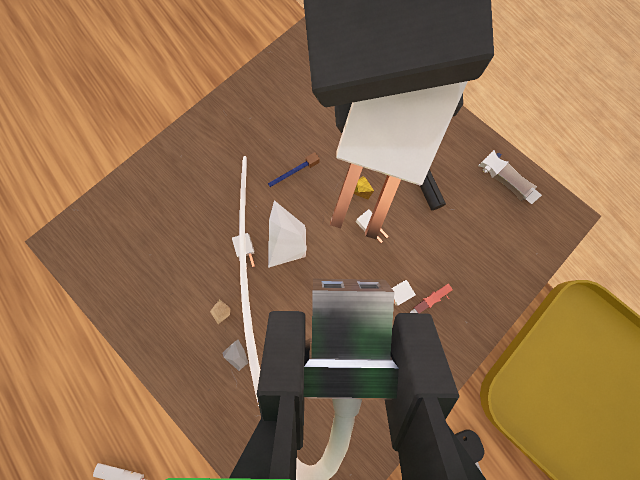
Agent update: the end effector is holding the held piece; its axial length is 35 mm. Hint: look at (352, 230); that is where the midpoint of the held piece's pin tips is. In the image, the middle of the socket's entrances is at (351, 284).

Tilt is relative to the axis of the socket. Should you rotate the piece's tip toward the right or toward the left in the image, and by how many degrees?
Toward the right, 17.4°
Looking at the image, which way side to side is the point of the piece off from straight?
Left
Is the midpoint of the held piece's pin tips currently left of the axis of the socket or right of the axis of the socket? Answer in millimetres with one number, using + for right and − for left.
-0.1
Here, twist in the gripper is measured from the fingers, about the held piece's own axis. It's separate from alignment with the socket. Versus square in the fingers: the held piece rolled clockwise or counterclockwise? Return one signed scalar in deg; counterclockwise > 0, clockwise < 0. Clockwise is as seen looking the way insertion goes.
15.6
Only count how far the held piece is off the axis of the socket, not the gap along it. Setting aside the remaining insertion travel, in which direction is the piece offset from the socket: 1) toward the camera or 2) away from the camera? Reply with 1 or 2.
2
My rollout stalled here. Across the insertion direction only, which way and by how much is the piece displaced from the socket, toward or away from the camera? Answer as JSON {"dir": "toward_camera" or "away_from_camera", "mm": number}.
{"dir": "away_from_camera", "mm": 1.9}
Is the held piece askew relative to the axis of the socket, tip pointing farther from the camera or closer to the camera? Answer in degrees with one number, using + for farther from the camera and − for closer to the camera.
11.6
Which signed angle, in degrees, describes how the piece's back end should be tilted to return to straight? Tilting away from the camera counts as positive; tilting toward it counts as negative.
+11.6°
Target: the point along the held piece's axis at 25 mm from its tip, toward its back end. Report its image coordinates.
(397, 111)
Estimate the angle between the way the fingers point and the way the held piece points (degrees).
29.5°
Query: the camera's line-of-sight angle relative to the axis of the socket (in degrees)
72.9°
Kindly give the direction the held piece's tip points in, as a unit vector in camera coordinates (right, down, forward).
[-0.29, 0.88, 0.38]
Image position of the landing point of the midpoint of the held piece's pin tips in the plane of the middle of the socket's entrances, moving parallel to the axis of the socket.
(350, 282)
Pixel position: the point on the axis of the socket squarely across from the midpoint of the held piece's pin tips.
(353, 231)
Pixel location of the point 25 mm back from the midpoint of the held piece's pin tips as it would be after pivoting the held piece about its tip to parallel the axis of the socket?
(357, 108)
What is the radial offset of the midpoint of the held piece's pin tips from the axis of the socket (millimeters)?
1.9 mm
